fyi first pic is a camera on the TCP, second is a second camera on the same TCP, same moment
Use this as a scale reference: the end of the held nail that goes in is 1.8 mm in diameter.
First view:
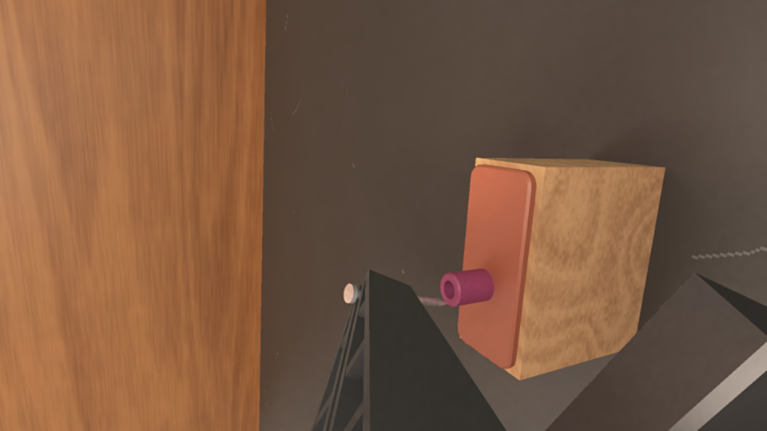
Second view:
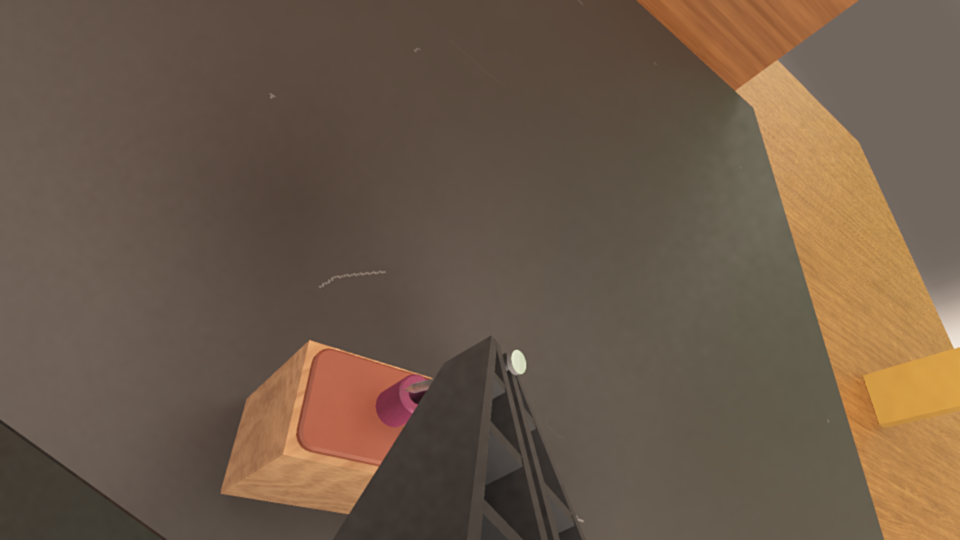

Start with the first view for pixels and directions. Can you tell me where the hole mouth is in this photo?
(449, 289)
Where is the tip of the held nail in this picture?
(448, 303)
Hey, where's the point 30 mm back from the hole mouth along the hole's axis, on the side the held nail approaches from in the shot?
(331, 307)
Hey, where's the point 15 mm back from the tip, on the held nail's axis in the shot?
(397, 298)
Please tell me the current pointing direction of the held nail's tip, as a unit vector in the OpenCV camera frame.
[0.82, 0.18, 0.54]
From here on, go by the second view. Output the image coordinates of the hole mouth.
(418, 393)
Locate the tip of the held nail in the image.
(404, 390)
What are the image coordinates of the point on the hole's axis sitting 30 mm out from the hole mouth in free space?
(514, 339)
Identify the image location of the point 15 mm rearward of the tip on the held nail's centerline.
(462, 376)
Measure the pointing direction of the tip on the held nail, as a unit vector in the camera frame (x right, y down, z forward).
[-0.76, 0.30, 0.58]
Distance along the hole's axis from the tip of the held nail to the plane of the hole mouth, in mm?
0 mm
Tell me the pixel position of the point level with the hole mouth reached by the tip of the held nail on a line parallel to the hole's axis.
(403, 390)
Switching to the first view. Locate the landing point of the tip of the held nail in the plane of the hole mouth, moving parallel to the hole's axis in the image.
(448, 303)
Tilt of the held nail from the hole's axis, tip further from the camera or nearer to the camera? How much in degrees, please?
9° further
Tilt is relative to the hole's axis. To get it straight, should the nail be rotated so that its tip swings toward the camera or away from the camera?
Toward the camera
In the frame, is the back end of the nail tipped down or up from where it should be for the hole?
up
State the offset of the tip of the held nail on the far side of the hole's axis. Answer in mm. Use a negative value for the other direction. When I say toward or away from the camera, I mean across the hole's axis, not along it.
+1
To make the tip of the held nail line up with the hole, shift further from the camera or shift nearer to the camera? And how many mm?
1 mm nearer
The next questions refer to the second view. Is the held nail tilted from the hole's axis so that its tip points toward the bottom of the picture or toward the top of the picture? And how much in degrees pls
11° up
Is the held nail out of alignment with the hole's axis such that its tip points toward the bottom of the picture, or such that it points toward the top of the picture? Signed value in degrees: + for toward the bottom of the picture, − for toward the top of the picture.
-11
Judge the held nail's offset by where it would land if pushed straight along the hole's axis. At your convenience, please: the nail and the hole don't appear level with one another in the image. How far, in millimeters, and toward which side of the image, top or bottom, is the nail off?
Toward the top, 2 mm
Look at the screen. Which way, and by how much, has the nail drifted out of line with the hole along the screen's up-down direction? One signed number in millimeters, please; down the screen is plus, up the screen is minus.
-2 mm
